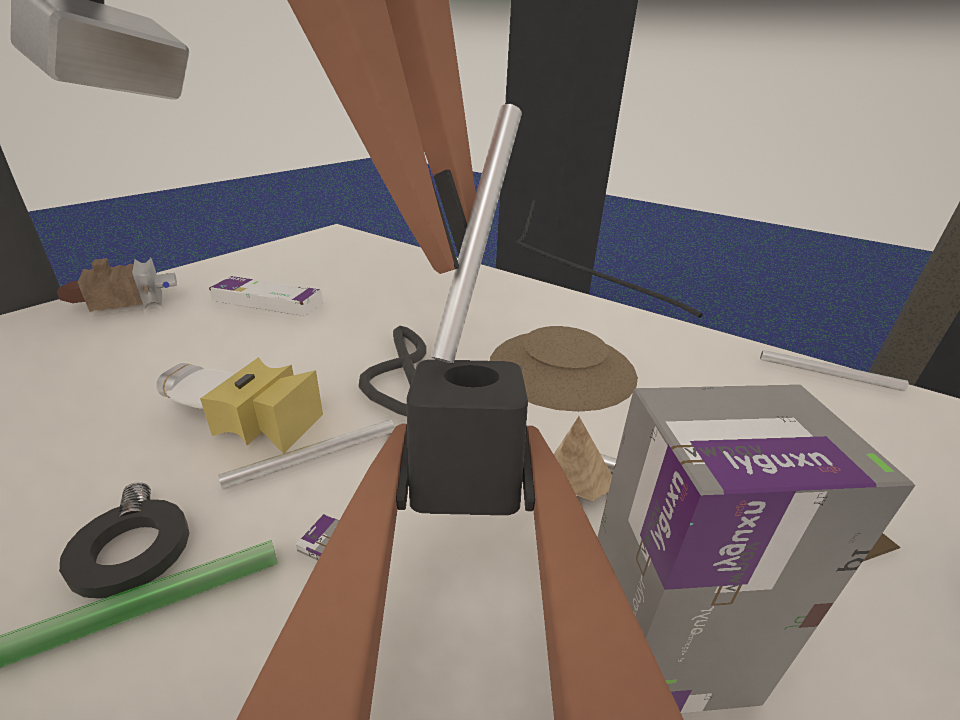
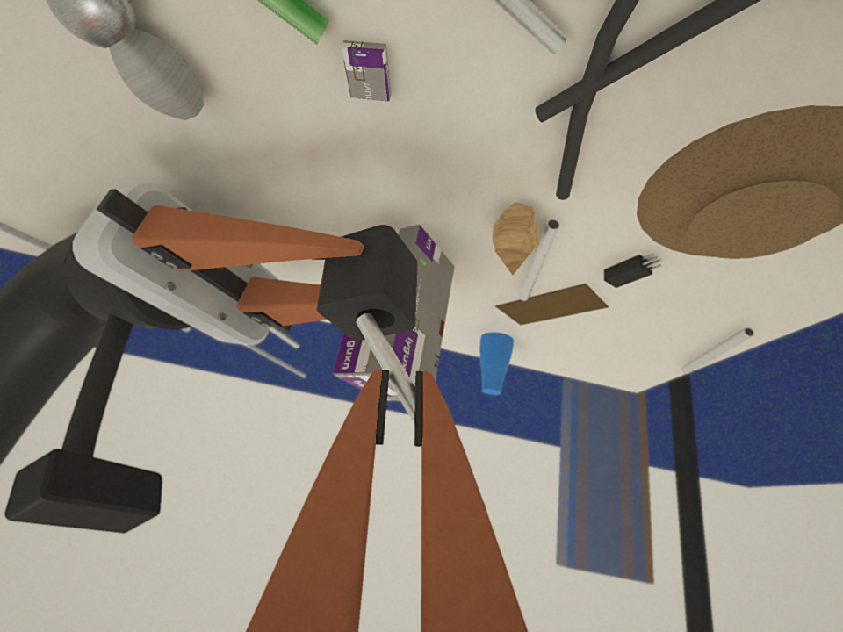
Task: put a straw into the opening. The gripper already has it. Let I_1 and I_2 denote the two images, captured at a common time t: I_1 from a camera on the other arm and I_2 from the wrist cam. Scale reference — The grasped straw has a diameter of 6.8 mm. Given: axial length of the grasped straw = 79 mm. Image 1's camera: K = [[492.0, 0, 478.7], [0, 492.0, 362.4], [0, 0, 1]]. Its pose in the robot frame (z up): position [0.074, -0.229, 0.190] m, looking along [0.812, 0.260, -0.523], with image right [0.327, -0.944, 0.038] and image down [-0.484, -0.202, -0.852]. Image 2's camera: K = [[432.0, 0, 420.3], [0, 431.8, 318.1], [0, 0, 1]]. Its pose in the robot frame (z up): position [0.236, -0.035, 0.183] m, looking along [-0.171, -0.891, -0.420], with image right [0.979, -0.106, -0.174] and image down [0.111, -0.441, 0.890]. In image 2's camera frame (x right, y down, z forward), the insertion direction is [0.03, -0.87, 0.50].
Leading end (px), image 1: [442, 360]
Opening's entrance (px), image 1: [471, 375]
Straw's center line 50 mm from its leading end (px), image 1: [486, 199]
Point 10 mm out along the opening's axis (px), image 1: [472, 343]
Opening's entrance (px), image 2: [375, 319]
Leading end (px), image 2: [364, 318]
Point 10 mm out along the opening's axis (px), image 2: [373, 340]
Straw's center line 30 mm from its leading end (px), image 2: [401, 382]
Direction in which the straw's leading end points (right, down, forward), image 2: [-0.50, -0.76, 0.42]
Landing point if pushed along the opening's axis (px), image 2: [365, 308]
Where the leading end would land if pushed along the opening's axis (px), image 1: [442, 374]
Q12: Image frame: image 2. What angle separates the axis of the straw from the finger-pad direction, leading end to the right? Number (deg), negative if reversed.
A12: -31
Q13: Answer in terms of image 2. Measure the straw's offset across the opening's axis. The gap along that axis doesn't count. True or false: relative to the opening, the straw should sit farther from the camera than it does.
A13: True
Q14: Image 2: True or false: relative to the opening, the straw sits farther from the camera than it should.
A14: False
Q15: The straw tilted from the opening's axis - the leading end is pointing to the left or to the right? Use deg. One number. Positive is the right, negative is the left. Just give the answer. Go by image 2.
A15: -31
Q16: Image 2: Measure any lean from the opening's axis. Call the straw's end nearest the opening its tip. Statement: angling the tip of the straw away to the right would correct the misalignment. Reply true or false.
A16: true
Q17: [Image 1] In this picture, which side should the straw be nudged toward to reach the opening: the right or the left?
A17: It should be nudged toward the right.
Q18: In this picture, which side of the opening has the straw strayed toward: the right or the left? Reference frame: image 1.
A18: It has strayed toward the left.
